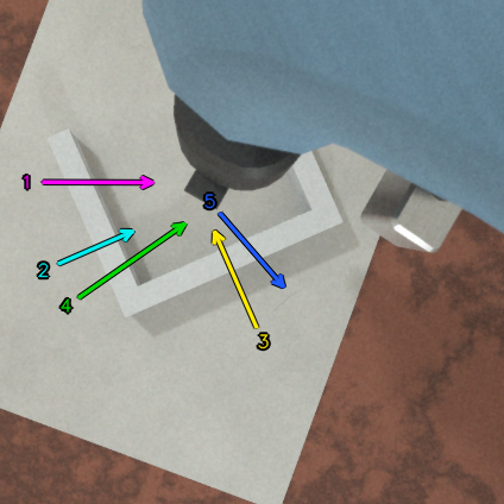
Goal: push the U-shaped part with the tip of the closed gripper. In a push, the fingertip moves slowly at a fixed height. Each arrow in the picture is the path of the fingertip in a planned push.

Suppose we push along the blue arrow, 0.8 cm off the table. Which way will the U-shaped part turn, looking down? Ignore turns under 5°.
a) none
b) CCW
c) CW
a
